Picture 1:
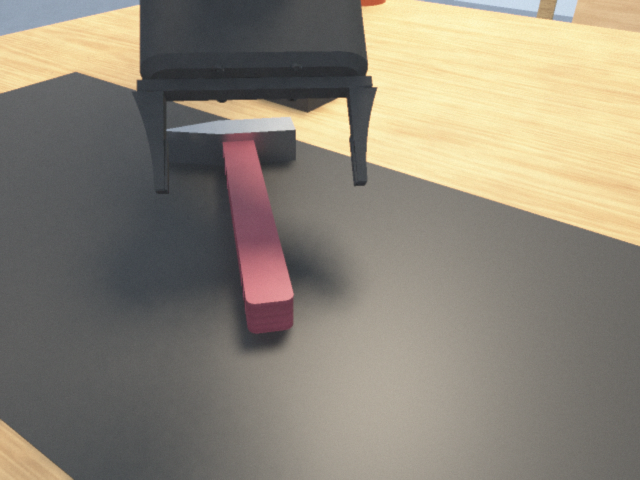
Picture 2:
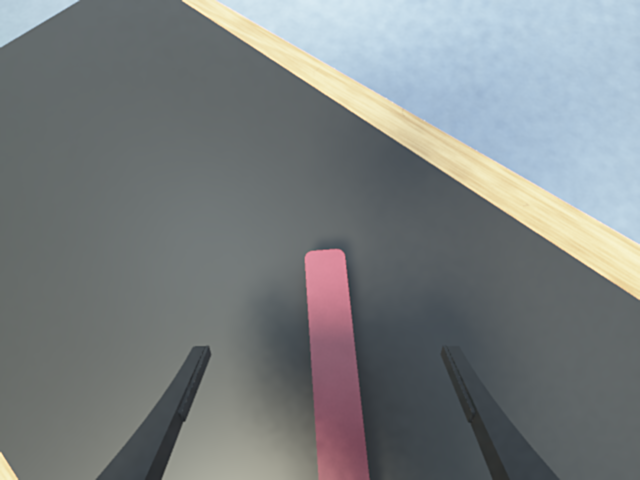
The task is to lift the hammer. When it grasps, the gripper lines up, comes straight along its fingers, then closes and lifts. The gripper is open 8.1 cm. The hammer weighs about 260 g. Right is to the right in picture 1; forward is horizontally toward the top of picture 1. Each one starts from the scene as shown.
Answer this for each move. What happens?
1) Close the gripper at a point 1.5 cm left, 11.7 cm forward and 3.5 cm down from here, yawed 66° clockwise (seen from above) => It's held firmly, and lifts cleanly.
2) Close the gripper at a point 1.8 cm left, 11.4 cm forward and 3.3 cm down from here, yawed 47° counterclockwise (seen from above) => It's held firmly, and lifts cleanly.
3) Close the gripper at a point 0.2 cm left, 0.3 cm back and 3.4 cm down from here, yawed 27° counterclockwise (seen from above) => It swings in the fingers, since they grip too far from its center of mass.
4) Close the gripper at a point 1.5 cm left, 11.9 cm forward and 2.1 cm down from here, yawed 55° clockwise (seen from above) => It slips out of the fingers as they lift.
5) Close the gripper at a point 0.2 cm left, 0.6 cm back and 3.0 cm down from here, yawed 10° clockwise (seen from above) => It swings in the fingers, since they grip too far from its center of mass.
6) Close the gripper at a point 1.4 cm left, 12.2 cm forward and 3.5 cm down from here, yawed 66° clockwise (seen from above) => It's held firmly, and lifts cleanly.
